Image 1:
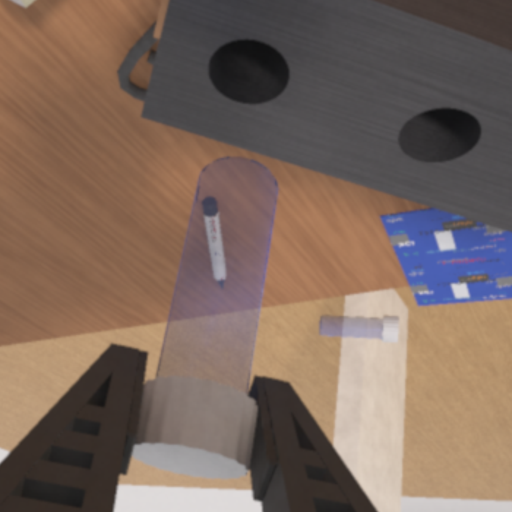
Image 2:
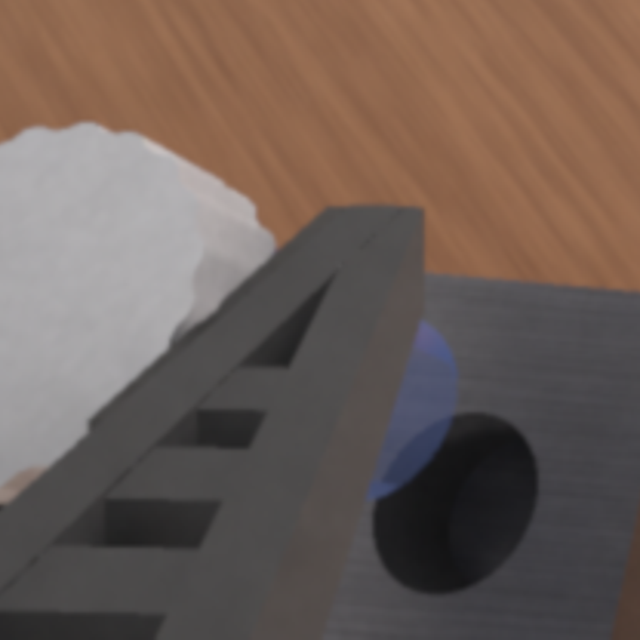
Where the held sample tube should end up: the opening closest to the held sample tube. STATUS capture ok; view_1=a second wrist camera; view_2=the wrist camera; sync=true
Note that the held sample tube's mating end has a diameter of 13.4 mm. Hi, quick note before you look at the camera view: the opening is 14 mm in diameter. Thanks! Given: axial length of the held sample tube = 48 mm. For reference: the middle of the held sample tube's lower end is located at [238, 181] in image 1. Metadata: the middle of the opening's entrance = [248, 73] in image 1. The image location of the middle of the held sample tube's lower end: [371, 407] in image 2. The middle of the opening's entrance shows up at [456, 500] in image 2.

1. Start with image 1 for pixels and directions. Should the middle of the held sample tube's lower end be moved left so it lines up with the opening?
yes

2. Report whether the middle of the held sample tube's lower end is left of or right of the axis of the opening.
right

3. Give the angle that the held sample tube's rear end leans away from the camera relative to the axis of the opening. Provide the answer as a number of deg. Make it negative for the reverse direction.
-1

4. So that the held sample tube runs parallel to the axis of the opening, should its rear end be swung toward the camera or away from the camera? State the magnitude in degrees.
away, 1°

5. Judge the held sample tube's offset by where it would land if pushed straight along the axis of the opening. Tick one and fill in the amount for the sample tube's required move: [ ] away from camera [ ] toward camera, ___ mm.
Toward camera, 5.5 mm

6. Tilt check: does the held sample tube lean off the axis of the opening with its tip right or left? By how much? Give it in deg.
right, 1°
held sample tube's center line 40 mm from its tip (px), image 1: [197, 406]
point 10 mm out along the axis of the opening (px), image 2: [417, 492]
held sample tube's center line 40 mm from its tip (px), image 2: [102, 323]
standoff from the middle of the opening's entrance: 18.2 mm
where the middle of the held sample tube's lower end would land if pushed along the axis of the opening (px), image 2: [445, 433]
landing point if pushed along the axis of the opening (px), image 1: [253, 98]

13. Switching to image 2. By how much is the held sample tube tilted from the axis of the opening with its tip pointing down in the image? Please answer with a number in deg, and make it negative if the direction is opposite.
-1
